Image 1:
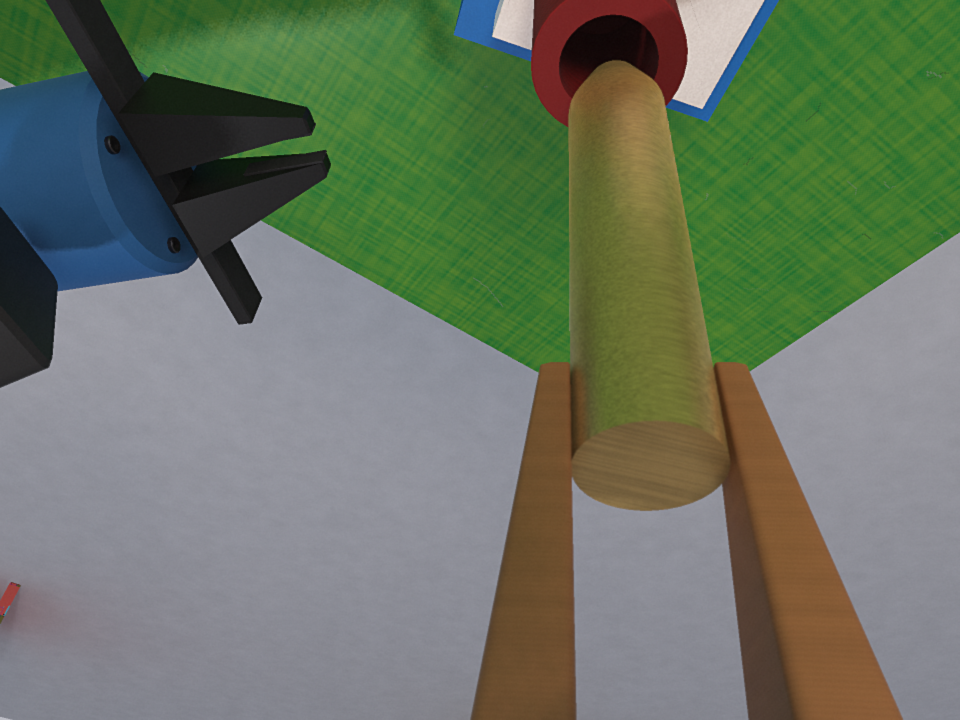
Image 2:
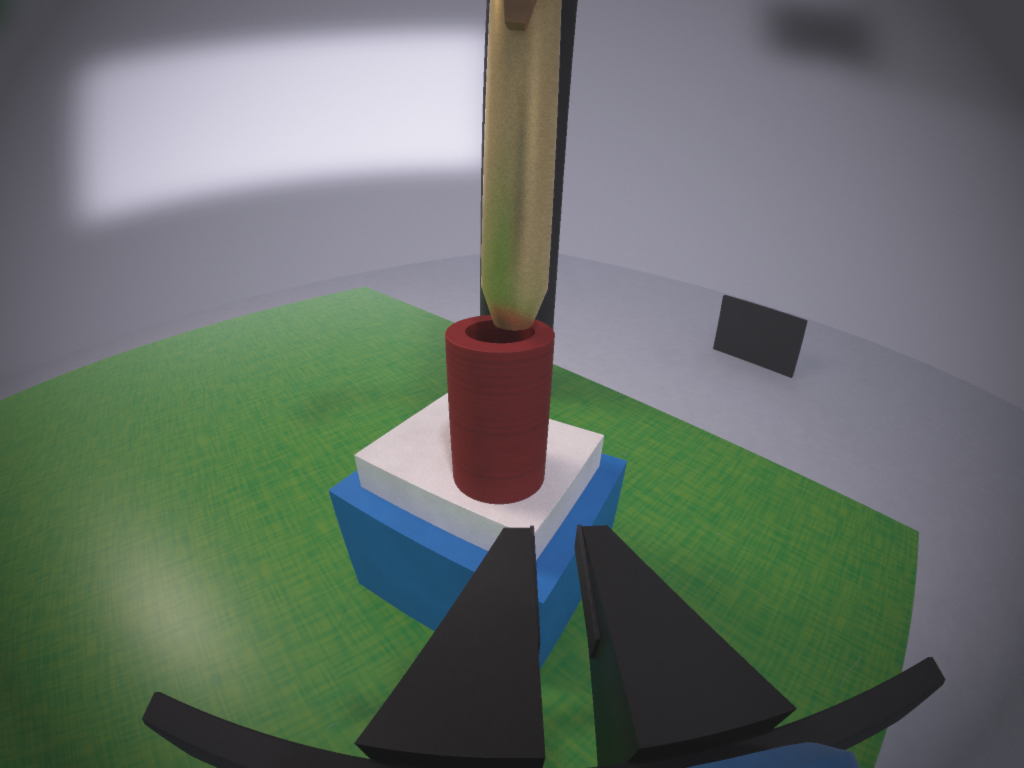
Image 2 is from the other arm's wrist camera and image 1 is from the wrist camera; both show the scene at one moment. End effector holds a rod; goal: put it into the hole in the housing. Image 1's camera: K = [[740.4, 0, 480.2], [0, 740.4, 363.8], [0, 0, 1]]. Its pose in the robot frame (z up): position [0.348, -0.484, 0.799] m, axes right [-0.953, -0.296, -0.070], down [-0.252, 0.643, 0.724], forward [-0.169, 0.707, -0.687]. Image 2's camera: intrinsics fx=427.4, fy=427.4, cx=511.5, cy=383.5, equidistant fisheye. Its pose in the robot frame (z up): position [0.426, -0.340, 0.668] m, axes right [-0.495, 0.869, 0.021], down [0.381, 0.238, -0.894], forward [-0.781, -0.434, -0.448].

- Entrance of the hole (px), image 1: (608, 65)
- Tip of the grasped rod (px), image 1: (613, 86)
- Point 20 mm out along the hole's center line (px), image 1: (612, 104)
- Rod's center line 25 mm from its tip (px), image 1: (618, 139)
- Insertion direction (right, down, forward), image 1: [0.07, -0.72, 0.69]
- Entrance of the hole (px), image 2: (499, 330)
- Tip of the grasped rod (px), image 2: (513, 323)
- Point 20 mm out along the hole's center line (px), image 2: (500, 274)
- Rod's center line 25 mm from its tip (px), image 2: (515, 252)
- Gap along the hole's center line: 2.4 mm
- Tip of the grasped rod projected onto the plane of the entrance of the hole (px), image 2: (512, 330)
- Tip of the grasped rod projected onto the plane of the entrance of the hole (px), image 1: (613, 82)
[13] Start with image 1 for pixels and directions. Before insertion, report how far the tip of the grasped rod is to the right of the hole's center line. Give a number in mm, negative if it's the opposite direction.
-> 0.8
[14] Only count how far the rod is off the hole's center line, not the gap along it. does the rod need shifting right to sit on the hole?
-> no
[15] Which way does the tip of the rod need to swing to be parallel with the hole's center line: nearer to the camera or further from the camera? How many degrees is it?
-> Further, 0.8°
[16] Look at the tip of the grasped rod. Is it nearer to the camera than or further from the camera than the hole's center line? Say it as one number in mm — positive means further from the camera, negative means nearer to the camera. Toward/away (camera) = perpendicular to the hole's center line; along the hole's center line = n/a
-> 4.5
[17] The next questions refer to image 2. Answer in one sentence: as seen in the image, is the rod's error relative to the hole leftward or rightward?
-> Its error is rightward.
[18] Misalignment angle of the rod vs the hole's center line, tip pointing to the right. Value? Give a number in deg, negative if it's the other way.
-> -0.8
